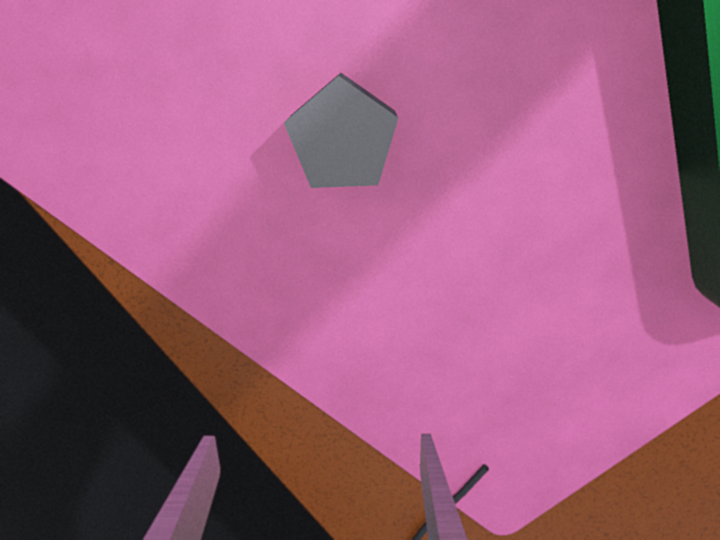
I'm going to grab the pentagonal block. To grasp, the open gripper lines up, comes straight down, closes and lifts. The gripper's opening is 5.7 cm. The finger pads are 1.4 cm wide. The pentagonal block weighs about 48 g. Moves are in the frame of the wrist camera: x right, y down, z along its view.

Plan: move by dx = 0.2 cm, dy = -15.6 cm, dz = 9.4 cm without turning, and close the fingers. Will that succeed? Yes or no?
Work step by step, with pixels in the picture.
Open fingertips: (277, 44) and (400, 42)
Their height above the table: 1.2 cm
Way in: clear.
Between the pads: nothing. They close 0.6 cm to the side of it.
Answer: No

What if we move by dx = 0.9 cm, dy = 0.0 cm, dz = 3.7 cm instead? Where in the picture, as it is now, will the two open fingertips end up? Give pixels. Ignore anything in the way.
(271, 415) and (432, 413)

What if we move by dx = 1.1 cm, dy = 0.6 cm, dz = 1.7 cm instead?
(268, 451) and (450, 449)

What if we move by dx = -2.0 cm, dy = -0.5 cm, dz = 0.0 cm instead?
(144, 434) and (347, 432)

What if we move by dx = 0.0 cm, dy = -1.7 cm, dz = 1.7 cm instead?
(232, 380) and (414, 377)
